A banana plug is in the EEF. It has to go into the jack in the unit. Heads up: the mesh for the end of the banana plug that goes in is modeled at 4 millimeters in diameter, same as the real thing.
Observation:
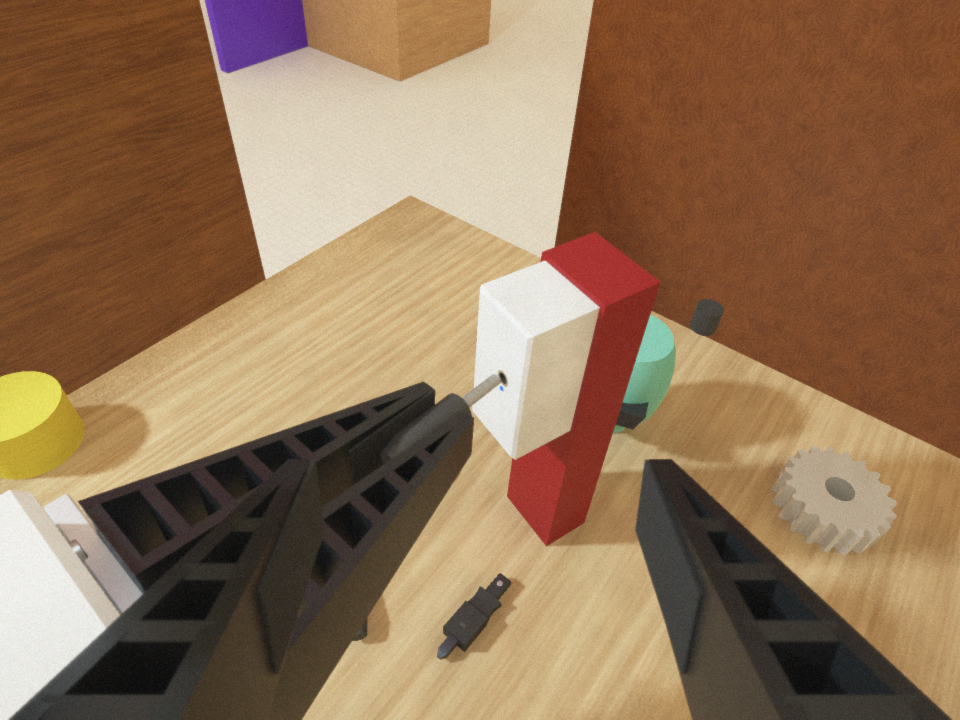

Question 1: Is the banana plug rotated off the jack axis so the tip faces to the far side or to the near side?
far side

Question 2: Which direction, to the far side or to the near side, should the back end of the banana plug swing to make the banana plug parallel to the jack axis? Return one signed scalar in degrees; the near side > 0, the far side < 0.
-10

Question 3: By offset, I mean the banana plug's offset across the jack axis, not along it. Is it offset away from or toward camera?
Toward

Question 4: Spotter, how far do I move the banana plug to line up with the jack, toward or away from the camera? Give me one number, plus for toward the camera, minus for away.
-13.1 mm

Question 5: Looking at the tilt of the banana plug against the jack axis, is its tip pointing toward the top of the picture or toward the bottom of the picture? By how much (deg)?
11° up

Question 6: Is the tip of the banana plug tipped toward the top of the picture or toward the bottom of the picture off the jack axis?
up

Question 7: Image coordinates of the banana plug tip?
(497, 378)

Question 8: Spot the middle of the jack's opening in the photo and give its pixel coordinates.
(503, 378)

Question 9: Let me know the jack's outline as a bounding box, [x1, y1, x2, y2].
[499, 372, 506, 384]

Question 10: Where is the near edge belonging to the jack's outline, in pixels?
(505, 377)

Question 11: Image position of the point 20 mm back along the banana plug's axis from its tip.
(454, 411)

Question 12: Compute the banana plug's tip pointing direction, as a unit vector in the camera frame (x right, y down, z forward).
[0.67, -0.49, 0.56]

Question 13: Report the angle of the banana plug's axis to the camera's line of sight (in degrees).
55

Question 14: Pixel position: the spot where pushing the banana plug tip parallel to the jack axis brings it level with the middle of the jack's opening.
(517, 368)

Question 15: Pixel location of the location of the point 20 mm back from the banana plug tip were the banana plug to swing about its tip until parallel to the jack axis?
(444, 402)

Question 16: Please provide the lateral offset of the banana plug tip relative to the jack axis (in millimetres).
13.1
